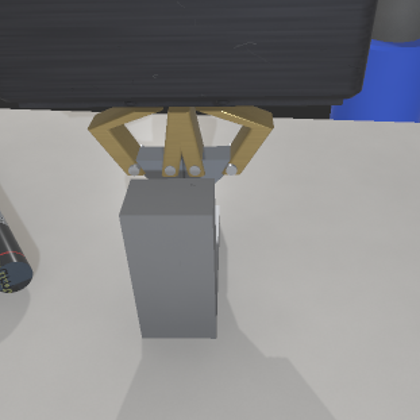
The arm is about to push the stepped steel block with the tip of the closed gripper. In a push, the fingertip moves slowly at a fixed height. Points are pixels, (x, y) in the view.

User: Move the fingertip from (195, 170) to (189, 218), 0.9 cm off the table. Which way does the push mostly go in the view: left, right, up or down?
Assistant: down

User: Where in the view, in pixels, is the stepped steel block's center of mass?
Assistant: (180, 257)

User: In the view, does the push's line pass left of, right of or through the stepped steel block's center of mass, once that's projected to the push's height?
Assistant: Through it

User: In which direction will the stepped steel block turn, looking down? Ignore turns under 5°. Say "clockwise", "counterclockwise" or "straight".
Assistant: straight
